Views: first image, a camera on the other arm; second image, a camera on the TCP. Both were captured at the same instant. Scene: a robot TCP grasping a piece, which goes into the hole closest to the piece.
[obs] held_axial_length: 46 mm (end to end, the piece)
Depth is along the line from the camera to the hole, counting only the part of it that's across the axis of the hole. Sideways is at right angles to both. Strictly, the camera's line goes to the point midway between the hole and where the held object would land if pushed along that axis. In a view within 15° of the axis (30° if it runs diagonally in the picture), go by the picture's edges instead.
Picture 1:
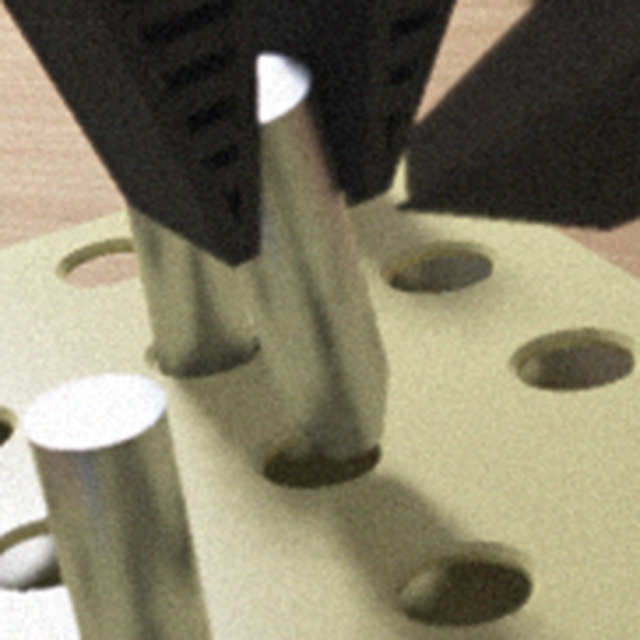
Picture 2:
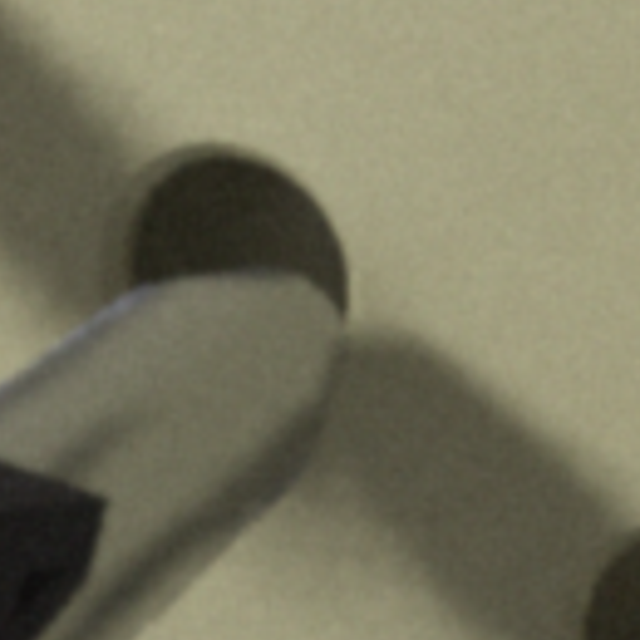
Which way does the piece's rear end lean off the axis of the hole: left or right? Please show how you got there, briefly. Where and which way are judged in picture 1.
Tip at [349, 435]
30 mm back along its center line: [286, 225]
If it were straight, that would be at [314, 201]
The difference has a component of 31.9 px left
At about 8.99 px/mm, that's 31.9 / 8.99 = 3.5 mm
Its rear end leans asin(3.5 / 30) = 7° that way, so its tip points right
=> left
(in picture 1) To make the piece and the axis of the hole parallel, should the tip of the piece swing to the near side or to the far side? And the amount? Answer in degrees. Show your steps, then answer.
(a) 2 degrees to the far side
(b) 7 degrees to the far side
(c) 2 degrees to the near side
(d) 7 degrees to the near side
If it were straight, the piece would be seen about 61° from end-on
It's seen about 54° from end-on
Its rear end leans 61 - 54 = 7° to the near side, so its tip points to the far side
=> d
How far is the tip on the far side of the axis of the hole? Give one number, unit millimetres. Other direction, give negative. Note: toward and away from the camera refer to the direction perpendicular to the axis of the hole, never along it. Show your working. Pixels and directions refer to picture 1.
Picture 1: tip at [349, 435], hole at [320, 452]
Picture 2: tip at [279, 334], hole at [226, 280]
Let g be the gap along the axis, d the offset away from picture 1's camera, and s the offset to the right in picture 1
s ≈ 3.8 mm
In picture 1 it looks 1.5 mm out along the axis: 0.87 g + 0.49 d = 1.5
In picture 2 it looks 4.1 mm across the axis (down is positive): -0.99 d - 0.14 s = 4.1
Solving: g = 4.4 mm, d = -4.7 mm
=> -4.7
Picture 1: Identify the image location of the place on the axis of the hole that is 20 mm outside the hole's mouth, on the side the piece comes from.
[297, 305]
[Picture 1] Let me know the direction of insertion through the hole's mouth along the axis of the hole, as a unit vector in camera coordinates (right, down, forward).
[0.15, 0.79, 0.59]
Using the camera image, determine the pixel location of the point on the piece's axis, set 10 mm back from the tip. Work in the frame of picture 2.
[186, 411]
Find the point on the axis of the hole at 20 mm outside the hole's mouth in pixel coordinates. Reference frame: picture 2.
[23, 366]
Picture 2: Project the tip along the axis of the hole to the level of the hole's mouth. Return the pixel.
[314, 317]
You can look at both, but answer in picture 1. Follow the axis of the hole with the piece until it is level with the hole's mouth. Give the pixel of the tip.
[354, 466]
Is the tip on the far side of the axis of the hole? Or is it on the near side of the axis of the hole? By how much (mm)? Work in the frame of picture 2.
4.3 mm to the near side
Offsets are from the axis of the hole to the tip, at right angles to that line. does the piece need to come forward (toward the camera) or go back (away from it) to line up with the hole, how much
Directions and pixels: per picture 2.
back, 4.3 mm
